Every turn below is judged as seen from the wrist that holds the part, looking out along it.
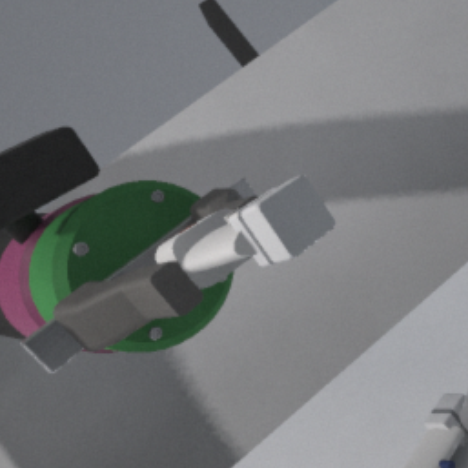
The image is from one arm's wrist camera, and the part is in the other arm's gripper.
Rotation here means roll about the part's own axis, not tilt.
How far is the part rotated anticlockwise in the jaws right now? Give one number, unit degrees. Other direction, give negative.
5
